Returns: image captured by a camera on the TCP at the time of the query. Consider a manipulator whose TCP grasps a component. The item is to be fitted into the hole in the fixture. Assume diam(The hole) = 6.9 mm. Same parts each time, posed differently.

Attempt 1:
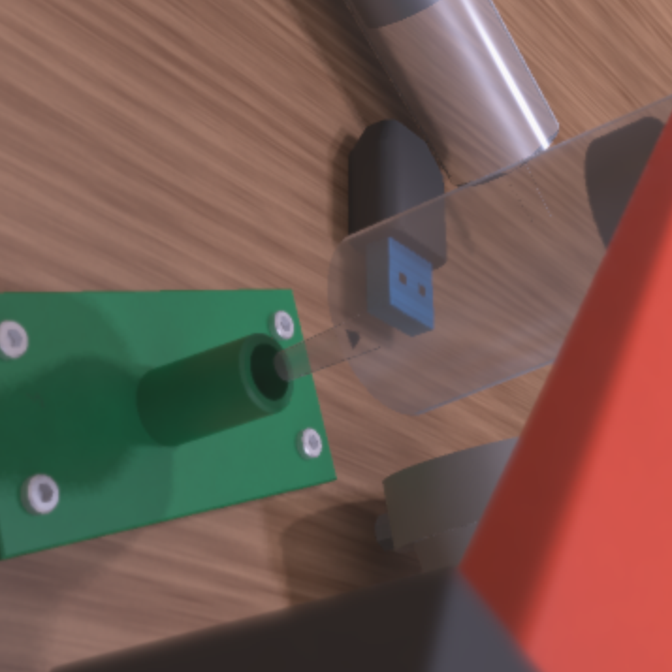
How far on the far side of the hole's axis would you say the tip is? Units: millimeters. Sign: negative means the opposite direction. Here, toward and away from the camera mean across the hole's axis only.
1
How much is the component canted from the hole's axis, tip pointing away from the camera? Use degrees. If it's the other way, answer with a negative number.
1.7
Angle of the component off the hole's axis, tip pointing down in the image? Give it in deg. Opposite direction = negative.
3.1
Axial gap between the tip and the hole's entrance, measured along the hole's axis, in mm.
1 mm

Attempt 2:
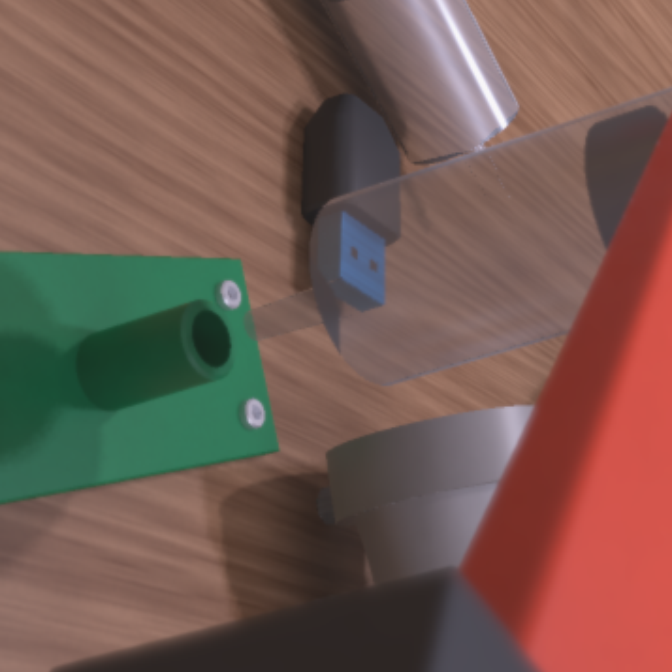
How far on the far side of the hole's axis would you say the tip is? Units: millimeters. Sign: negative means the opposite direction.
0
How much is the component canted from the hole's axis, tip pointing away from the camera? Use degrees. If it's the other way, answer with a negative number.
0.0
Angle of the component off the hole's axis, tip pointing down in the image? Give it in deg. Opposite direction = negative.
0.0
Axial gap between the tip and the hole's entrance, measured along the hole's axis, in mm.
6 mm

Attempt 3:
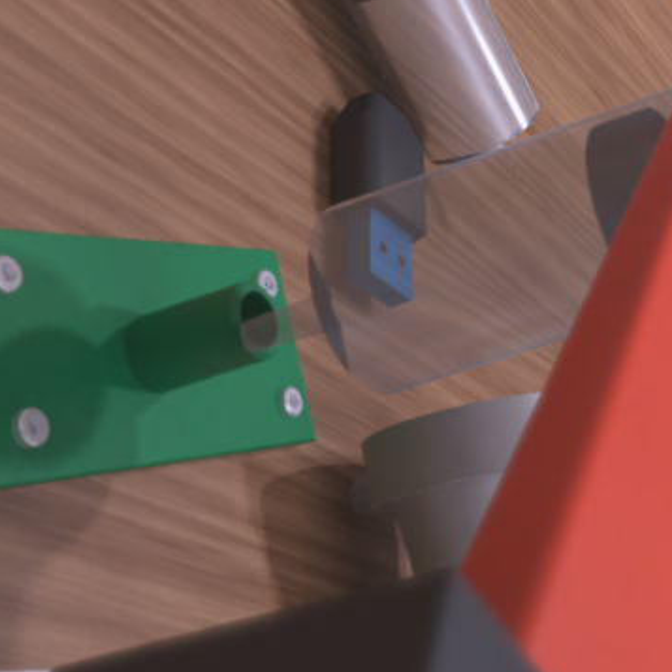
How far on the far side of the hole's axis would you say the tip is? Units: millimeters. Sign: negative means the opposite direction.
-5
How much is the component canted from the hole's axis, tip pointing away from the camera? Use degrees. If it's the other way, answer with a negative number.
-0.2
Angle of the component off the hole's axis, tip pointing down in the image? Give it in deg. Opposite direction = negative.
0.1
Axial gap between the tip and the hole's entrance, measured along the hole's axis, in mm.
1 mm
